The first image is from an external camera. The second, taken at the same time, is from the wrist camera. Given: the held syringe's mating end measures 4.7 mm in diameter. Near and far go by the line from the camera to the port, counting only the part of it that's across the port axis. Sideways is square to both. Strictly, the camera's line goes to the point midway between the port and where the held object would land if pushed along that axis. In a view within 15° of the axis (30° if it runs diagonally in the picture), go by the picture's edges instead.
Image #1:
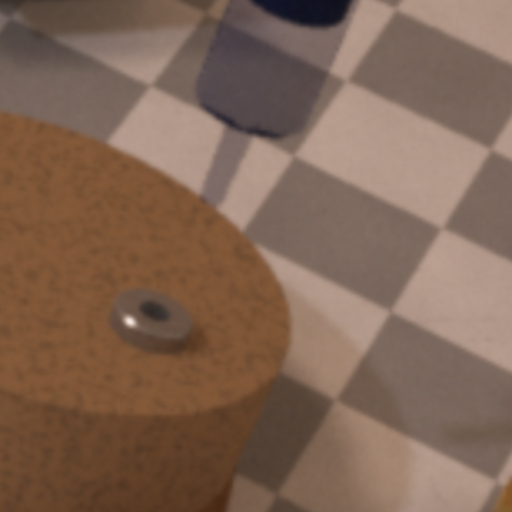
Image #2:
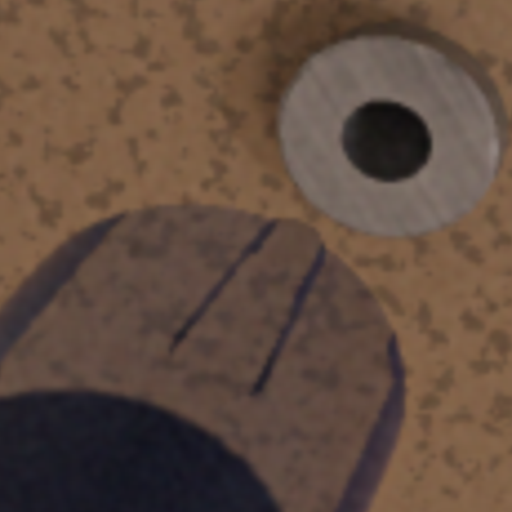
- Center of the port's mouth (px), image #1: (155, 311)
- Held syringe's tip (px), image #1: (210, 199)
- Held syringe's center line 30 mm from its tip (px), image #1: (275, 44)
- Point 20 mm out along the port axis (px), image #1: (198, 212)
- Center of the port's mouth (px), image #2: (386, 141)
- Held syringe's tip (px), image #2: (289, 250)
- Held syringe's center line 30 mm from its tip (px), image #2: (141, 485)
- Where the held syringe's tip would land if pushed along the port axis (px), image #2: (384, 124)
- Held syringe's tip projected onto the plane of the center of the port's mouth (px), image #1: (160, 315)
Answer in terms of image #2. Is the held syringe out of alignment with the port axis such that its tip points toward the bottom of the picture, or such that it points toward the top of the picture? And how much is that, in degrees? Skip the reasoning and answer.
Down, 0.1°
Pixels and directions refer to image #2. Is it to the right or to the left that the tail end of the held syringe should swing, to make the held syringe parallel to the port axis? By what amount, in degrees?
Left, 2.5°
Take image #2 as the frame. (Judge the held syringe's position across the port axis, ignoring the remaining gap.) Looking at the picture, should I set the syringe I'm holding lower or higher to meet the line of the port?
lower
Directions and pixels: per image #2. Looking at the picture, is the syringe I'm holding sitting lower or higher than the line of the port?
higher
